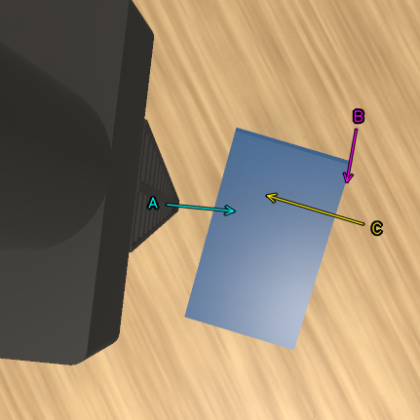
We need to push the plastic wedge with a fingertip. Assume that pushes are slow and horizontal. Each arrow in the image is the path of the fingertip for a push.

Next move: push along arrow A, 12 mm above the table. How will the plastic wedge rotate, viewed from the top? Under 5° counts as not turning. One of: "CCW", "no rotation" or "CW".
no rotation

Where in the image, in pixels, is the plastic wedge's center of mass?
[273, 217]

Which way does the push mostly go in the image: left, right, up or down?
right

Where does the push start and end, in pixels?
From [166, 204] to [233, 211]
